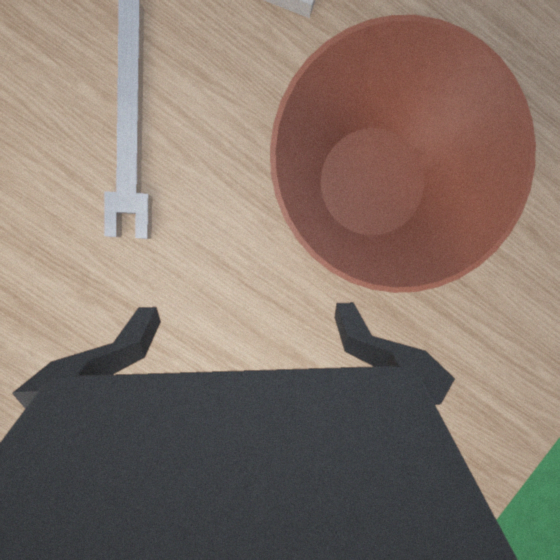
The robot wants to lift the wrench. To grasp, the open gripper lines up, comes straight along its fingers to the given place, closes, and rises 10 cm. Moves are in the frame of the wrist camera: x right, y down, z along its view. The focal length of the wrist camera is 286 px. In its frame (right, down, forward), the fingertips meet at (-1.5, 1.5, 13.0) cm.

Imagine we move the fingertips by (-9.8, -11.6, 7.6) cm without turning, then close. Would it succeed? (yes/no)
no
